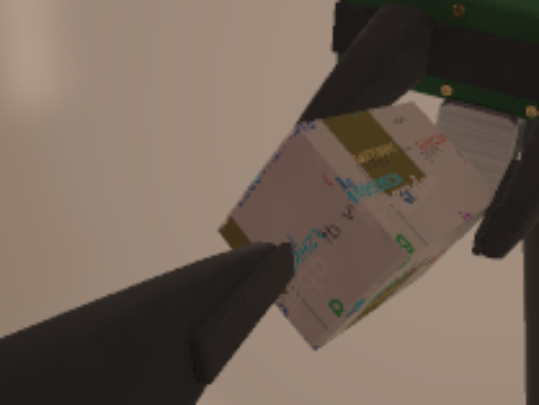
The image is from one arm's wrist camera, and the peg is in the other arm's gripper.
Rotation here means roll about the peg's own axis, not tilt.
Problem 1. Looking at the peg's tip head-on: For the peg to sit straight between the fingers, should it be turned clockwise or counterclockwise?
Counterclockwise
